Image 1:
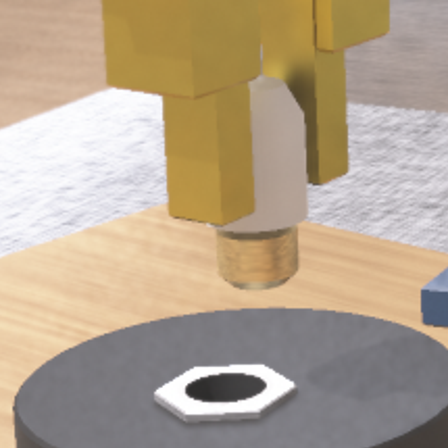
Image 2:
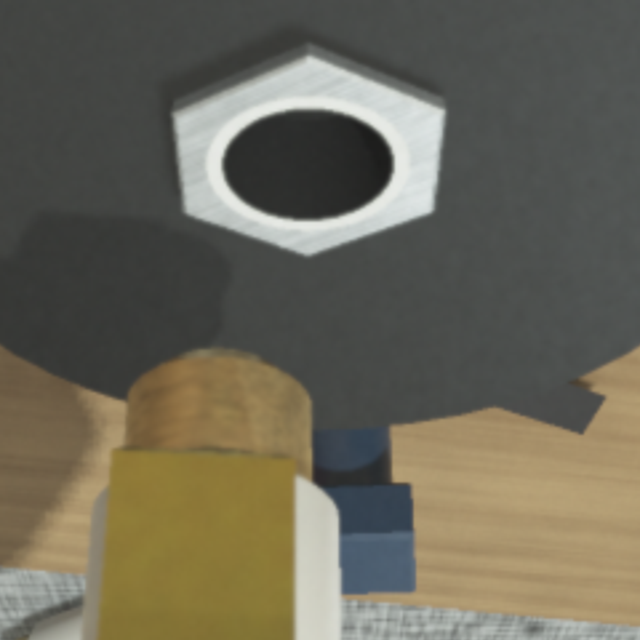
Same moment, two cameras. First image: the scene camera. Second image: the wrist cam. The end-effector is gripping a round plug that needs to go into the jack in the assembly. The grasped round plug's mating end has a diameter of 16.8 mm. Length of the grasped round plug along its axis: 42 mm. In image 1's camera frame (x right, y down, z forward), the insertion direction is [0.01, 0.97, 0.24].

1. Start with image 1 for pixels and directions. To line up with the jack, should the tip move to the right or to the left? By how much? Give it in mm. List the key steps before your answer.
Tip at x=258, y=281, jack at x=225, y=387
Gap along the axis ≈ 24.0 mm
Pushed straight in, it lands at x=264, y=389
Its miss has a component of 38.3 px to the right
Scale that way ≈ 4.81 px/mm
Offset = 38.3 / 4.81 = 8.0 mm
=> left, 8.0 mm

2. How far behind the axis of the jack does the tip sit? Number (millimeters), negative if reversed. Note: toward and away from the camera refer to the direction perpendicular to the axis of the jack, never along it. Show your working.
Image 1: tip at x=258, y=281, jack at x=225, y=387
Image 2: tip at x=219, y=383, jack at x=307, y=167
Let g be the gap along the axis, d the offset away from image 1's camera, and s the offset to the right in image 1
s ≈ 8.0 mm
In image 1 it looks 21.3 mm out along the axis: 0.93 g + 0.36 d = 21.3
In image 2 it looks -8.2 mm across the axis (right is positive): 0.55 d - 0.84 s = -8.2
Solving: g = 23.9 mm, d = -2.7 mm
=> -2.7

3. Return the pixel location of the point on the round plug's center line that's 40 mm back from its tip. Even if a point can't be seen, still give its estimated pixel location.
x=249, y=93

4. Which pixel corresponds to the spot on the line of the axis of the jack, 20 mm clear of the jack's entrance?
x=220, y=297

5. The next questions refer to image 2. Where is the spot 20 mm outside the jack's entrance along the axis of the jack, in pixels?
x=308, y=334

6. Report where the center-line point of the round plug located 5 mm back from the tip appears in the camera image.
x=218, y=430

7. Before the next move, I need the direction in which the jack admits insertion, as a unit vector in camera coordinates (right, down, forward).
[0.02, -0.85, 0.52]

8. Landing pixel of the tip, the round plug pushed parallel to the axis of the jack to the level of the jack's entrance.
x=227, y=181
